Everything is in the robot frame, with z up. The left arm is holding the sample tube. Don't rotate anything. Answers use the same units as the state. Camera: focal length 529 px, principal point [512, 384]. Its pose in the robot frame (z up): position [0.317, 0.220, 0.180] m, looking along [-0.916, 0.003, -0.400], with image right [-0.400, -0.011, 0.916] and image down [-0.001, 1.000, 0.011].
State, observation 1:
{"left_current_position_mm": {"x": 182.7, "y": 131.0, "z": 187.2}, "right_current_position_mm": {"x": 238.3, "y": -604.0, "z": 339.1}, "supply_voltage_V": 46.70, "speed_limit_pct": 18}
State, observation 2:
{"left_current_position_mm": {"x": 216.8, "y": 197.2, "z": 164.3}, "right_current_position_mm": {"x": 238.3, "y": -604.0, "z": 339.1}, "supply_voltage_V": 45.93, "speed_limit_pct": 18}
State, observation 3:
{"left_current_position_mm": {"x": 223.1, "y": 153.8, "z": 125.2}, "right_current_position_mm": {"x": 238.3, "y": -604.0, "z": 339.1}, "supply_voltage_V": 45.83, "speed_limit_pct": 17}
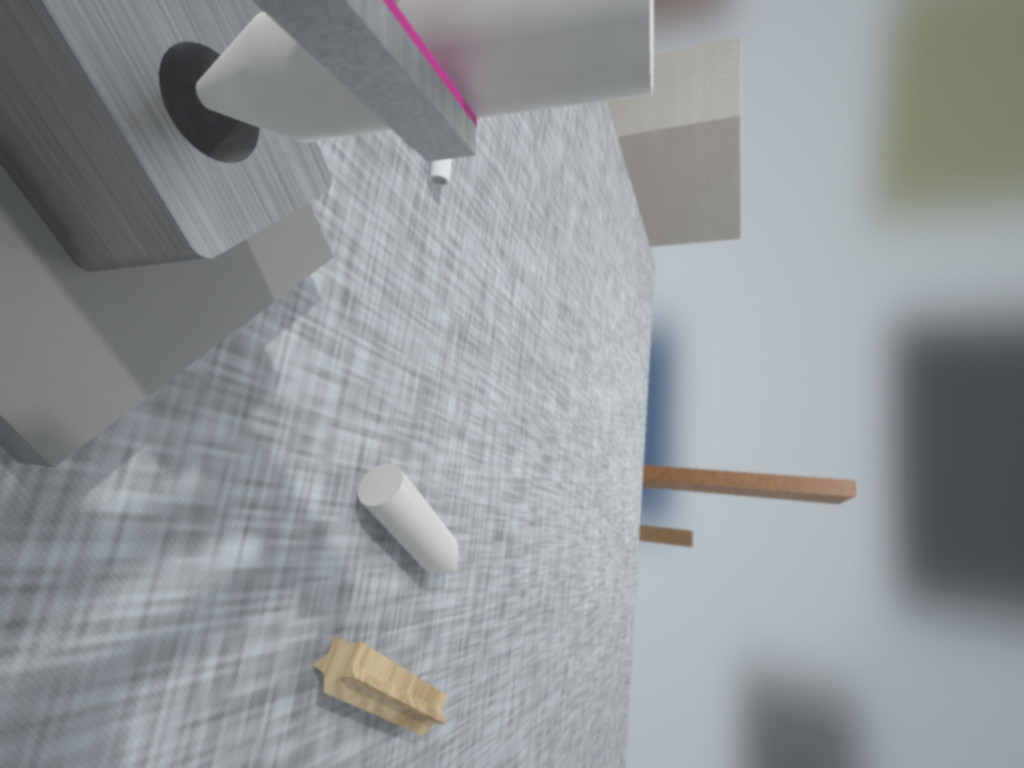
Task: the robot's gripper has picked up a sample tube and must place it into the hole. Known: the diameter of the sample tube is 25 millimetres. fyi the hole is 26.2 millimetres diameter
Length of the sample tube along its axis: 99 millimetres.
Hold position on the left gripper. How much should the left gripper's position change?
{"x": 0.0, "y": 0.0, "z": 0.0}
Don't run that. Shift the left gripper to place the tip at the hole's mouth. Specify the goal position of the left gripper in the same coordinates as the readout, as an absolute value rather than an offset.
{"x": 219.3, "y": 153.7, "z": 122.2}
